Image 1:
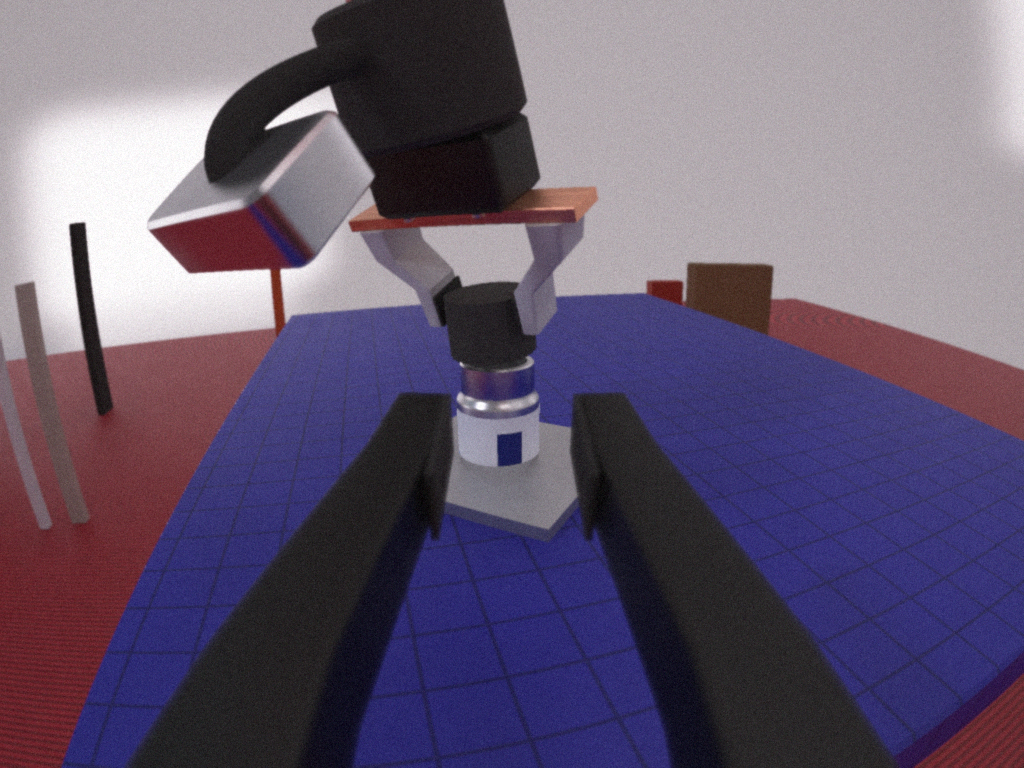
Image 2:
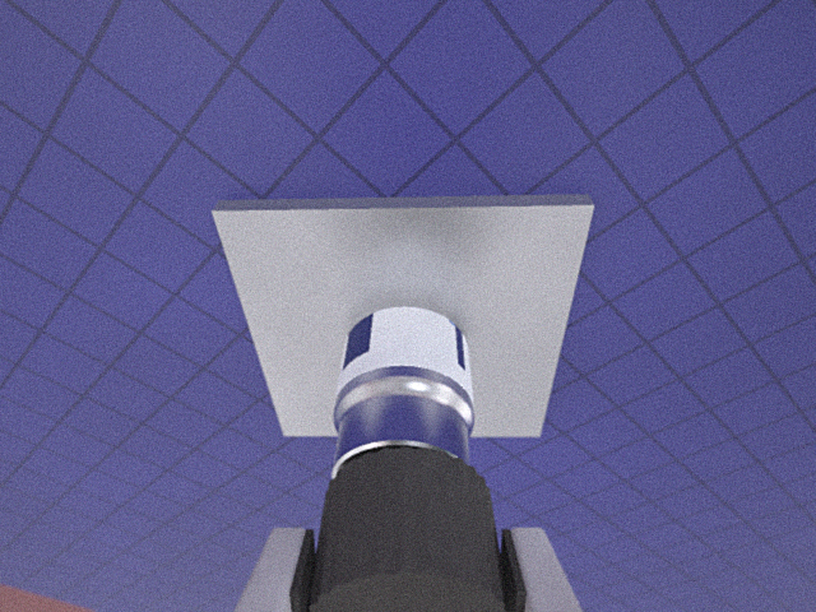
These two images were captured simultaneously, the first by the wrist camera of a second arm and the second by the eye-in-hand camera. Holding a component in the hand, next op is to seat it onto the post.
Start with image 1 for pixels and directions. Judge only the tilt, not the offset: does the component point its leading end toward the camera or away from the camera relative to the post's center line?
away
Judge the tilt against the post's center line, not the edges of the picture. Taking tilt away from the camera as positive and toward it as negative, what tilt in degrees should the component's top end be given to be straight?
+5°
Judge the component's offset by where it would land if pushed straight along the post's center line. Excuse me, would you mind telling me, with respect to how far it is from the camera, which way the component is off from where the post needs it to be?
Too far from the camera
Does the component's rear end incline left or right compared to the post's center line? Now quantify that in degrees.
left, 5°
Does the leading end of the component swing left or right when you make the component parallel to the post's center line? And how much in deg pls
left, 5°
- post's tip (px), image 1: (497, 360)
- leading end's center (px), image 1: (493, 349)
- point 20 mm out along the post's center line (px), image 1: (496, 317)
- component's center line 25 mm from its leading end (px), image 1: (487, 297)
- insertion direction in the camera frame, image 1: [0.01, 0.95, 0.31]
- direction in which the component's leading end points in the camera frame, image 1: [0.09, 0.91, 0.39]
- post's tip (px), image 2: (401, 483)
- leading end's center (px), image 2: (408, 502)
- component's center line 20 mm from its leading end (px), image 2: (408, 588)
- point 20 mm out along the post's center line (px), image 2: (398, 568)
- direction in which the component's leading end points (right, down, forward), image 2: [0.00, -0.55, 0.84]
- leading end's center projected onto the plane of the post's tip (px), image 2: (408, 484)
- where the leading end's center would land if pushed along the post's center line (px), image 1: (494, 359)
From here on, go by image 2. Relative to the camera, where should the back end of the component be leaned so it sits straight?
Away from the camera
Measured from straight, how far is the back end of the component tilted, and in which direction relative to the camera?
7°, toward the camera
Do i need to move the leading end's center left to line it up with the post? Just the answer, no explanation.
yes
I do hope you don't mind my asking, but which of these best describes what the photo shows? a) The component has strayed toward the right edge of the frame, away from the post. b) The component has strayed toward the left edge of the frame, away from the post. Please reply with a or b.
a
